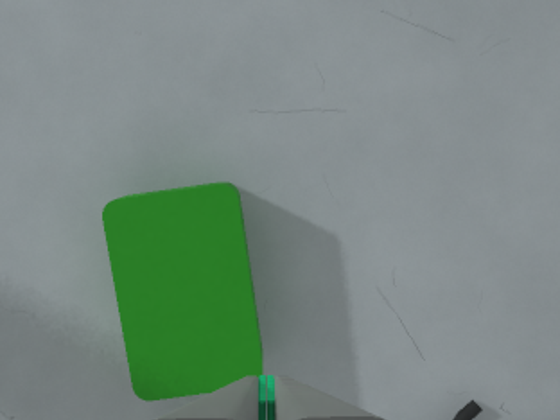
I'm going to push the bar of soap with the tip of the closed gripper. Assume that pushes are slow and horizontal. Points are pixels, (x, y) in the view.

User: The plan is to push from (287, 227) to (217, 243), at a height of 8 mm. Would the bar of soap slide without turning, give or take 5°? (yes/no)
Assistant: no
